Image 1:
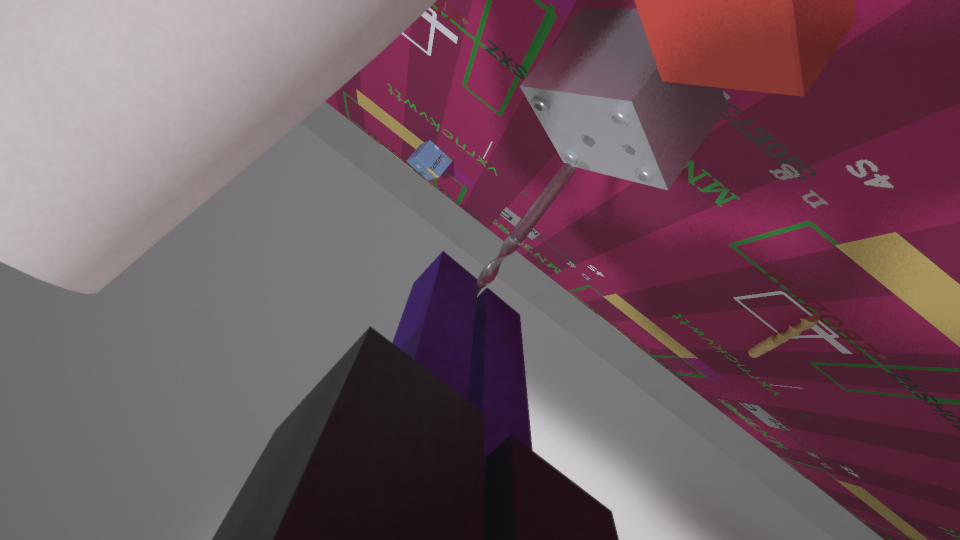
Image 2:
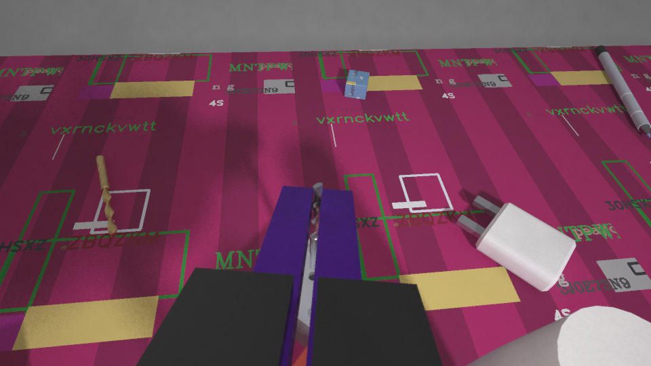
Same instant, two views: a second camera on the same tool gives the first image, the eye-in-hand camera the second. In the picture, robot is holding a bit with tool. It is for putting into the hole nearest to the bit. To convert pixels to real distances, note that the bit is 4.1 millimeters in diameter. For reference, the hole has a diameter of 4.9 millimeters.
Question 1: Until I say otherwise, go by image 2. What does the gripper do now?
It's lined up and straight, so guide it straight in.
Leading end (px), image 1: [570, 166]
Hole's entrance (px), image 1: [588, 141]
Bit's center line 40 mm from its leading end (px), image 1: [484, 279]
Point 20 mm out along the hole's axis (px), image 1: [548, 194]
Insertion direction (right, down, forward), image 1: [0.60, -0.78, 0.19]
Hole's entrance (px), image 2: [313, 276]
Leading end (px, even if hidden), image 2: [313, 266]
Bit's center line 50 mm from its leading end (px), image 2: [316, 202]
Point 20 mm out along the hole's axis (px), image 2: [314, 255]
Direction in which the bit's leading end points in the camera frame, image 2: [-0.05, 0.66, 0.75]
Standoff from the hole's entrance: 9.5 mm
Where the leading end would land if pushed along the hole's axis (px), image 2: [312, 276]
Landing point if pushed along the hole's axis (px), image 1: [589, 141]
